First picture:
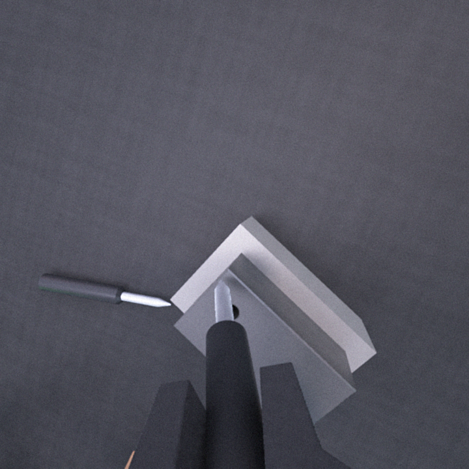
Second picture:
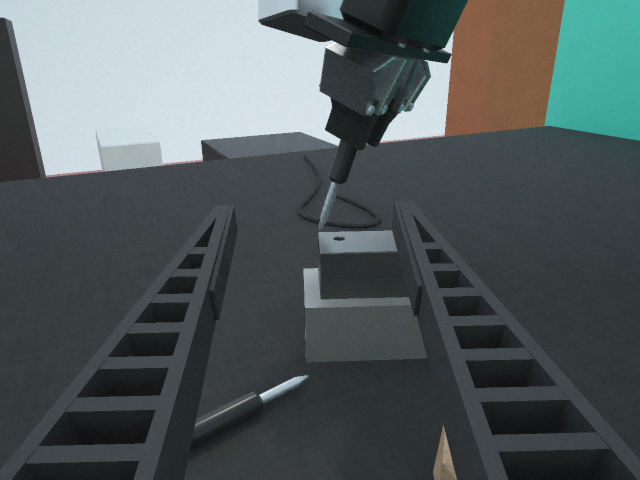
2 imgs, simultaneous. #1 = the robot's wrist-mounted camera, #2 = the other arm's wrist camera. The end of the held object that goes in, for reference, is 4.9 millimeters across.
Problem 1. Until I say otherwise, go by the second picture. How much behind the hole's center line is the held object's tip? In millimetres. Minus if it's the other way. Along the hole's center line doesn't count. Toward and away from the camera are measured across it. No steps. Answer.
+6.6

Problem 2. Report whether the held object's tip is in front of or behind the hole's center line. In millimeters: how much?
6.6 mm behind

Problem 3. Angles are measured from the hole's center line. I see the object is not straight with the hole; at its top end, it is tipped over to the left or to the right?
It is tipped to the right.

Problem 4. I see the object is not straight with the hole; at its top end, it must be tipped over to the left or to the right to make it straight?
It must be tipped to the left.

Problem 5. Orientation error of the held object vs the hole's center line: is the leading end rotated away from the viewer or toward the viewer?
toward

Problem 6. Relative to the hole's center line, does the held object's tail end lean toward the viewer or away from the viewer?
away
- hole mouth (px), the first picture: x=230, y=312
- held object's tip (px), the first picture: x=221, y=280
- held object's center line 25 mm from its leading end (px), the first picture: x=225, y=323
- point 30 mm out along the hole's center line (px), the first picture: x=207, y=356
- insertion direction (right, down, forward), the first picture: [0.19, -0.15, 0.97]
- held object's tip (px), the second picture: x=320, y=230
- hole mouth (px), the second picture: x=339, y=238
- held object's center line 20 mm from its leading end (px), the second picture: x=331, y=197
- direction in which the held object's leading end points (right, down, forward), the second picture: [-0.31, 0.91, 0.29]
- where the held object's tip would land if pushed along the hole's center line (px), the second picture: x=320, y=234
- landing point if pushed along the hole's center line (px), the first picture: x=222, y=278
